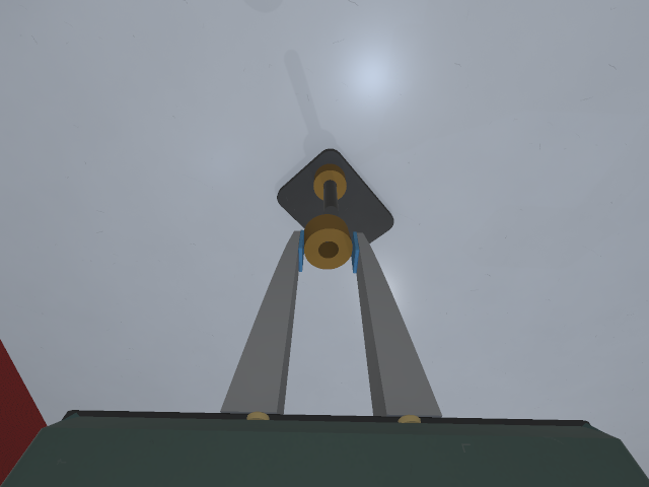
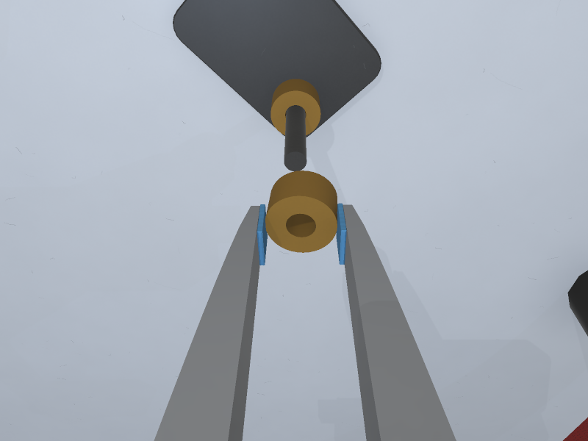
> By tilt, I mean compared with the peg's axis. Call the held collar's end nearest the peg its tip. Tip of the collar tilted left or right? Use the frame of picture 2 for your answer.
Right
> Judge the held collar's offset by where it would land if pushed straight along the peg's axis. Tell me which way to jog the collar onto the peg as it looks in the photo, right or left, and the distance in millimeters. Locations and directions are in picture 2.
Left, 3.2 millimeters
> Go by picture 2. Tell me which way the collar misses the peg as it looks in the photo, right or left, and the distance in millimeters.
Right, 3.2 millimeters
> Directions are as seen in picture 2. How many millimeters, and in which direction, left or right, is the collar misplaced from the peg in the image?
3.2 mm, right
